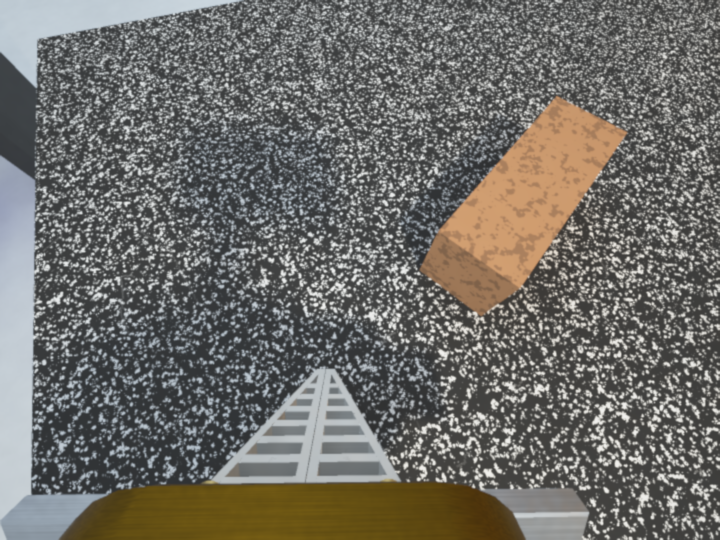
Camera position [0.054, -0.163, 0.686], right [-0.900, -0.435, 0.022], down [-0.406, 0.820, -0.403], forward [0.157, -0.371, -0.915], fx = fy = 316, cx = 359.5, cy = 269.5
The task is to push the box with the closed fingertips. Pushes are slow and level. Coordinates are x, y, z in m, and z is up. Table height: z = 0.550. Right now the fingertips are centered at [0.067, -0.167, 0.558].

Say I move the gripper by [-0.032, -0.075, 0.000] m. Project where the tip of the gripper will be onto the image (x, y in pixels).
[467, 257]

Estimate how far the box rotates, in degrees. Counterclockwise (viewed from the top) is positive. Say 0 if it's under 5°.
0
